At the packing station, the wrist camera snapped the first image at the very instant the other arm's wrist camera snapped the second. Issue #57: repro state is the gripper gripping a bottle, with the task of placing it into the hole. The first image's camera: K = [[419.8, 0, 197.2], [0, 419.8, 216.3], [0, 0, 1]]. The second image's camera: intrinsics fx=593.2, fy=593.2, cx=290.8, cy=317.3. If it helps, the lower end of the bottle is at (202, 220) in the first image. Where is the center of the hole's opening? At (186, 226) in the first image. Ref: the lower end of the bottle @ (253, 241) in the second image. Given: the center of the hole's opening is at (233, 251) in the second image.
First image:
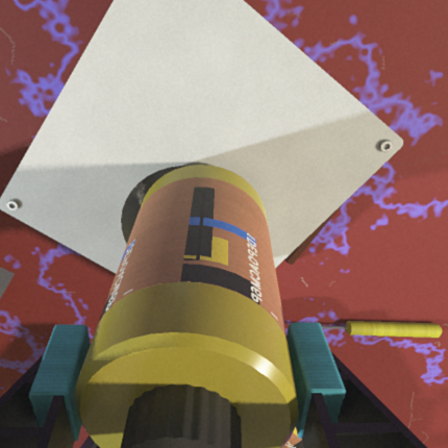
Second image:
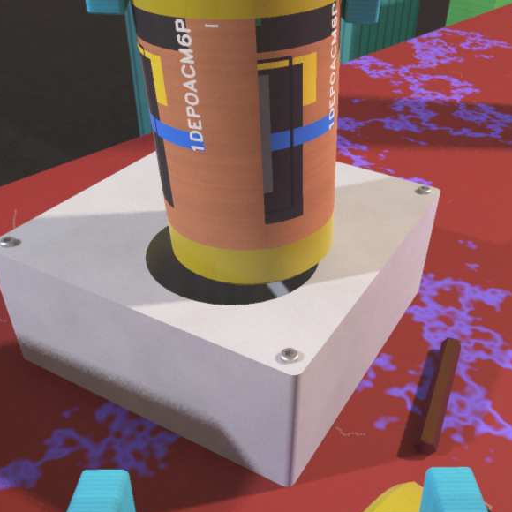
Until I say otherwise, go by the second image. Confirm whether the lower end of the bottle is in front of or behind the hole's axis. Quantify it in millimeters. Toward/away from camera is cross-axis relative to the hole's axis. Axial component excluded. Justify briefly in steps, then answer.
The second image: leading end at (253, 241), hole at (233, 251)
The first image: leading end at (202, 220), hole at (186, 226)
Let g be the gap along the axis, d the offset away from the second image's camera, and s the offset to the right in the second image
s ≈ 6.4 mm
In the second image it looks 3.4 mm out along the axis: 0.84 g + 0.55 d - 0.01 s = 3.4
In the first image it looks -2.6 mm out along the axis: 0.52 g - 0.85 d + 0.01 s = -2.6
Solving: g = 1.5 mm, d = 4.0 mm
So: 4.0 mm behind
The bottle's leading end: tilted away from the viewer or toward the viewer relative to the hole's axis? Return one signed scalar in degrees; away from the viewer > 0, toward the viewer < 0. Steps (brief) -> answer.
If it were straight, the bottle would be seen about 58° from end-on
It's seen about 58° from end-on
Its back end leans 58 - 58 = 0°
So: 0
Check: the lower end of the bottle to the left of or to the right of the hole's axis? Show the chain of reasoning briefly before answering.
Leading end at (253, 241), hole at (233, 251)
Gap along the axis ≈ 1.5 mm
Pushed straight in, it lands at (253, 245)
Its miss has a component of 19.8 px to the right
Scale that way ≈ 3.07 px/mm
Offset = 19.8 / 3.07 = 6.4 mm
So: Right
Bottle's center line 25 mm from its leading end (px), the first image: (199, 255)
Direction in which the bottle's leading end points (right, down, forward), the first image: [0.06, -0.50, 0.87]
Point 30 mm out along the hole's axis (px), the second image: (231, 165)
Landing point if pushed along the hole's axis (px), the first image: (202, 219)
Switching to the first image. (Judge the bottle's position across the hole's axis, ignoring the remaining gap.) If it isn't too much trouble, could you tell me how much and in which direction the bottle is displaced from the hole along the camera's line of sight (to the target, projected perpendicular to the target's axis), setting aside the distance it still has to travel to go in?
3.7 mm toward the camera
